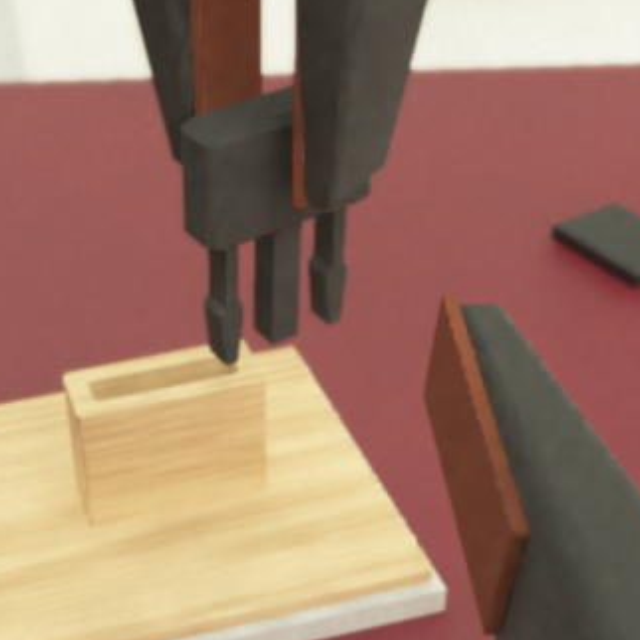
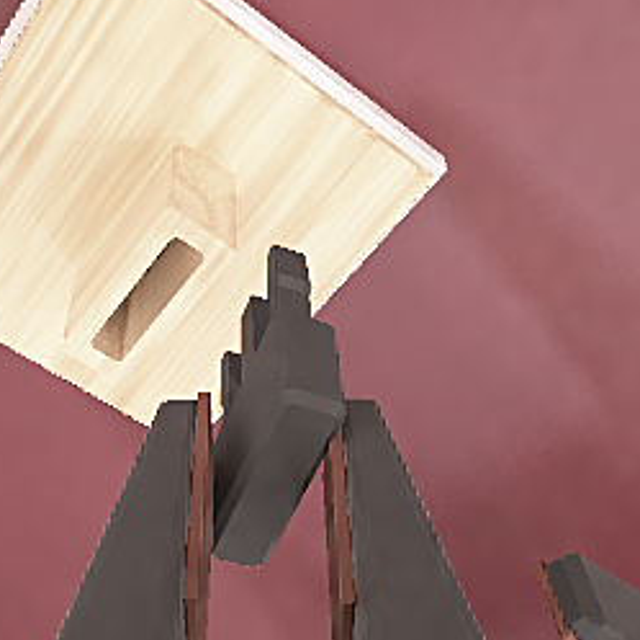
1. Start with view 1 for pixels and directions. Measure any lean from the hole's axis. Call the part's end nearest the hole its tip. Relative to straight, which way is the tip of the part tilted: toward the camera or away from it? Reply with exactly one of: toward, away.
away

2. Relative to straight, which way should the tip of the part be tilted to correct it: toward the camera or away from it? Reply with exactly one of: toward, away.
toward

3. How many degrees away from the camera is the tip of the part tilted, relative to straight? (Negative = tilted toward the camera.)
2°

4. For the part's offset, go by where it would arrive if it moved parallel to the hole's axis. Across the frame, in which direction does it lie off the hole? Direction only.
right

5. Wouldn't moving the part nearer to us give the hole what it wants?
No

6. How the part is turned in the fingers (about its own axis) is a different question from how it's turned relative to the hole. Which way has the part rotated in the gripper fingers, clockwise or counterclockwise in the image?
Clockwise

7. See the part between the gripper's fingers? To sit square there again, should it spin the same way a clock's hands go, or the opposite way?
It should spin the opposite way to a clock's hands, by 22°.

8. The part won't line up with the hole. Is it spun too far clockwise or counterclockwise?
It's spun 16° too far counterclockwise.

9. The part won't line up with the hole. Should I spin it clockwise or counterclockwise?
Spin it 16° clockwise.
